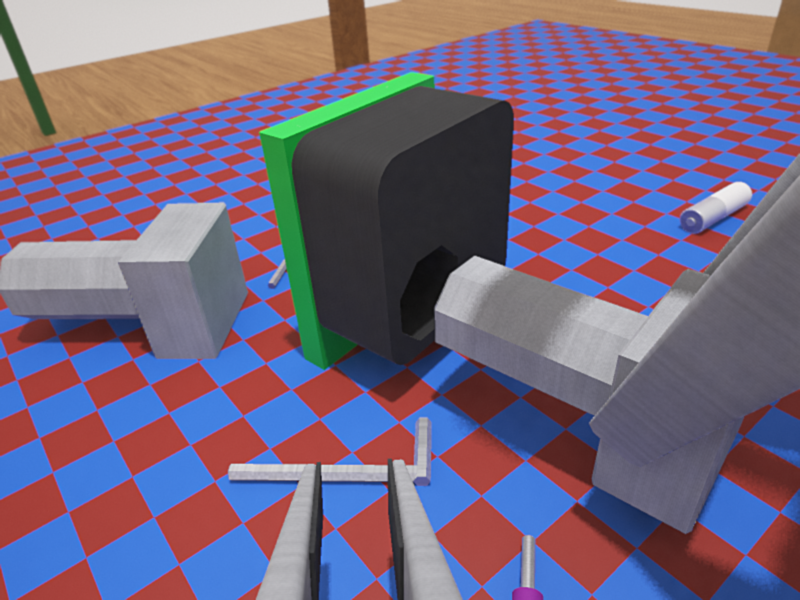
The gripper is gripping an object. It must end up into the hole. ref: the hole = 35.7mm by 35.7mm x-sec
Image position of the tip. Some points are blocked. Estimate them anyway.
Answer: [460, 302]

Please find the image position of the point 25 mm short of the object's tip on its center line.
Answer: [519, 326]

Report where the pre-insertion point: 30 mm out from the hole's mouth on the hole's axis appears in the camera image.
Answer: [498, 321]

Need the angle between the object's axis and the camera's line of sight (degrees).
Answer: 62.6

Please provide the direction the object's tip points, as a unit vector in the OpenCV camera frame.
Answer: [-0.77, -0.33, 0.54]

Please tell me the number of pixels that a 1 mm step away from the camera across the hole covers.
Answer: 1.3

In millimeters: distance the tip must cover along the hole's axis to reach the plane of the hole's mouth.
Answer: 12 mm

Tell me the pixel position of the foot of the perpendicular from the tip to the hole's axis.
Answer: [457, 304]

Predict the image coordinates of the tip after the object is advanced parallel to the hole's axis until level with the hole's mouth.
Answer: [433, 291]

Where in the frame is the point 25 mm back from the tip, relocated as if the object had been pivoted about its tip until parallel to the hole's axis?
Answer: [519, 326]

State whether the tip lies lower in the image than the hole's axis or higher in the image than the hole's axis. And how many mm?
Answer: 1 mm higher

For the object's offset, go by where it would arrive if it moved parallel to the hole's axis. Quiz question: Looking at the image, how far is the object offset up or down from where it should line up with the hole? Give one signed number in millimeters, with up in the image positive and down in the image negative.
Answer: +1 mm

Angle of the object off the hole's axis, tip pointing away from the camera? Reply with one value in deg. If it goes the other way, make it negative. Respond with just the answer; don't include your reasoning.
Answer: 0.0

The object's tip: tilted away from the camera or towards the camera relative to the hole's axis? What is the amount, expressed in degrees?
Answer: 0.0°

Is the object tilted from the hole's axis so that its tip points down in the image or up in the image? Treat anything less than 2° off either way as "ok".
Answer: ok

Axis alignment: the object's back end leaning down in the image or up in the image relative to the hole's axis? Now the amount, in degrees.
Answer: 0.0°

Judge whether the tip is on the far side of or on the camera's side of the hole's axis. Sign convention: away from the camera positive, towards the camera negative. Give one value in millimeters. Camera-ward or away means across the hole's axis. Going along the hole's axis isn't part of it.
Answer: 1

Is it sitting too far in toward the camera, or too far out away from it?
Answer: Too far out away from it

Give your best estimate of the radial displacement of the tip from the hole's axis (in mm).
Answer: 2
